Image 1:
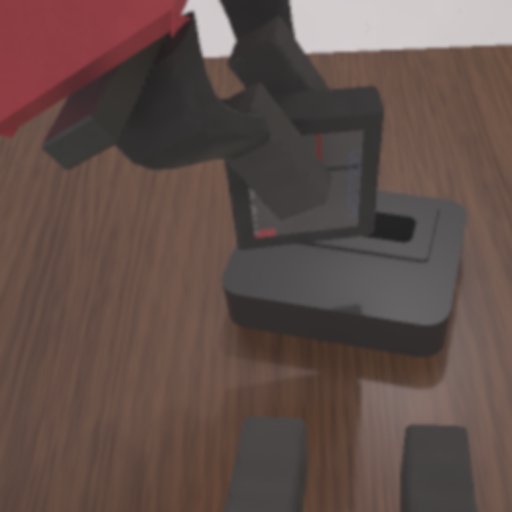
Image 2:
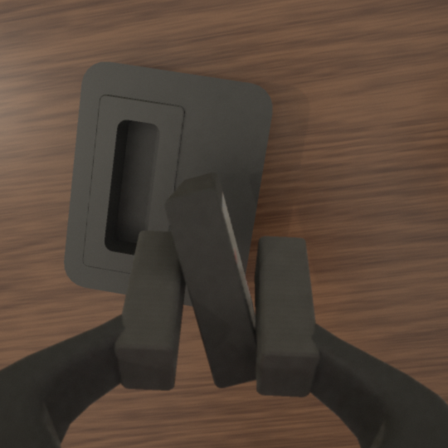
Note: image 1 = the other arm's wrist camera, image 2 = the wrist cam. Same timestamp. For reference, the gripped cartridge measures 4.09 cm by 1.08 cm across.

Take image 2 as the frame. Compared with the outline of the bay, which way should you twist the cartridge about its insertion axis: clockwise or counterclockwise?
Twist it clockwise.
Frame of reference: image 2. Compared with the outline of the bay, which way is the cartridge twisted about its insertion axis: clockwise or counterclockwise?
It's twisted counterclockwise.
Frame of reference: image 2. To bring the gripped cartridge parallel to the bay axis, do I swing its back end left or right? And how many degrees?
left, 5°
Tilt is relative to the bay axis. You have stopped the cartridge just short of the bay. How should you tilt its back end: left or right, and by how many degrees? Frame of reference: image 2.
Left, 5°
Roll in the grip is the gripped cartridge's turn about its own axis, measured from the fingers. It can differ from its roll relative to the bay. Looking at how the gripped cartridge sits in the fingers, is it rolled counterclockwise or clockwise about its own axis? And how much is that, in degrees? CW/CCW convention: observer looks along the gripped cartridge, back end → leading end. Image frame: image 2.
counterclockwise, 18°
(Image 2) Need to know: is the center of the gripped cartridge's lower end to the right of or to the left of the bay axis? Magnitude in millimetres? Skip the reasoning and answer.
right, 30.2 mm
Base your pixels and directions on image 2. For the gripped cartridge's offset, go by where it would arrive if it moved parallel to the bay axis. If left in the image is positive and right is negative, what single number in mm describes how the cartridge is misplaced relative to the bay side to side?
-30.2 mm
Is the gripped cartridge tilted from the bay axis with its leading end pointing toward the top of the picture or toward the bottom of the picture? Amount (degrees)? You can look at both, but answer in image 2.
down, 3°
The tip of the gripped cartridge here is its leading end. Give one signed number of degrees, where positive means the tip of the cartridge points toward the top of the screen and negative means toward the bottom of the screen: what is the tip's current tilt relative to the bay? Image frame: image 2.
-3
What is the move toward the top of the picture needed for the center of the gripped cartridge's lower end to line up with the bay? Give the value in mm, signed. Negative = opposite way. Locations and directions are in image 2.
12.4
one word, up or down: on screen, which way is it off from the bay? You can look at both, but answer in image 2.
down
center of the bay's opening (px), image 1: (352,221)
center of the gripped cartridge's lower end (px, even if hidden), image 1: (304,230)
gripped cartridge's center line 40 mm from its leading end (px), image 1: (300,117)
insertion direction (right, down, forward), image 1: [0.00, 0.60, 0.80]
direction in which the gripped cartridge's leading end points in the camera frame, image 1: [-0.04, 0.53, 0.85]
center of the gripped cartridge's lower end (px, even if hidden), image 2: (217,245)
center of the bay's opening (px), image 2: (131,189)
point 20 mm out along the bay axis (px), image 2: (113,199)
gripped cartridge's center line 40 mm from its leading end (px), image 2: (215,286)
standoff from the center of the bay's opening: 21.6 mm
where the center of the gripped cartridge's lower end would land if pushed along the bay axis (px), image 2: (223,227)
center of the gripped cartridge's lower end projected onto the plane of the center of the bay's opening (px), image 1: (308,281)
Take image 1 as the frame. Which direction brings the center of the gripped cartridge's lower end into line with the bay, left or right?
right
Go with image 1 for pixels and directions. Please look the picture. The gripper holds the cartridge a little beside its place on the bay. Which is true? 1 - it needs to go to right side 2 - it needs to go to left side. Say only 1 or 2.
1
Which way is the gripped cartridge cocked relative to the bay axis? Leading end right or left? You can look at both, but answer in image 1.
left
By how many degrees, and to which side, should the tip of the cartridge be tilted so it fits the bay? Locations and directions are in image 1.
2° to the right
